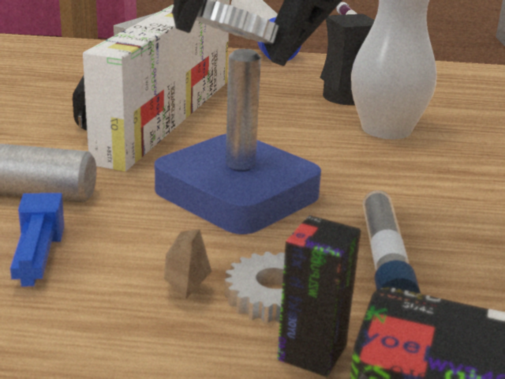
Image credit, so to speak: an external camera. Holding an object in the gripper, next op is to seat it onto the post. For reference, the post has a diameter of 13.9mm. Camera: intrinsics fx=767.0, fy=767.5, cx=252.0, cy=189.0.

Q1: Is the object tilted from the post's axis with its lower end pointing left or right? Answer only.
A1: Left
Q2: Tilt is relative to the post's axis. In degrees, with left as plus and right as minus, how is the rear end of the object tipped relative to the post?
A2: -15°
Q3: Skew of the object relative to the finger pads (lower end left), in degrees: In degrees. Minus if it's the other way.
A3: 0
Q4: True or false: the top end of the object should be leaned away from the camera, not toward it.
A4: False
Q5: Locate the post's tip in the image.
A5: [245, 52]
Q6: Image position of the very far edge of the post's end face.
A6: [245, 48]
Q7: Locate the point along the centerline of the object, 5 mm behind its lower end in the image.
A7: [234, 18]
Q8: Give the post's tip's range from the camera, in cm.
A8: 33.2 cm
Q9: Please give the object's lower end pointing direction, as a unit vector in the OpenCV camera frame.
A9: [-0.30, 0.95, 0.09]
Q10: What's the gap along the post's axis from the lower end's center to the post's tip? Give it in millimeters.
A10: 10.0 mm
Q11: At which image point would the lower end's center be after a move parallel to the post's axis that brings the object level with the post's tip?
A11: [230, 53]
